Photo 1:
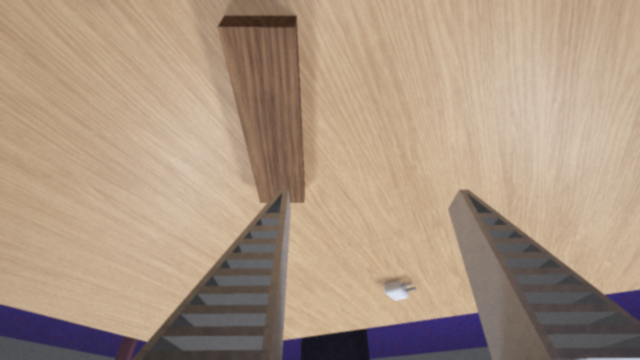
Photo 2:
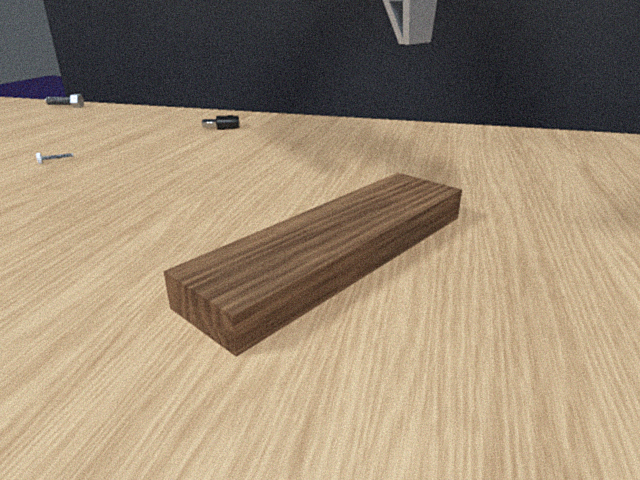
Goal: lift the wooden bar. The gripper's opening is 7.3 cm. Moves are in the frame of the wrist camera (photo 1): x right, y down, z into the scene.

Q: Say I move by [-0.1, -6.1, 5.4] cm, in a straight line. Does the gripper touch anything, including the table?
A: Yes

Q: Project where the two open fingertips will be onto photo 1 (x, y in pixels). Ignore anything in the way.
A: [297, 98] and [412, 98]
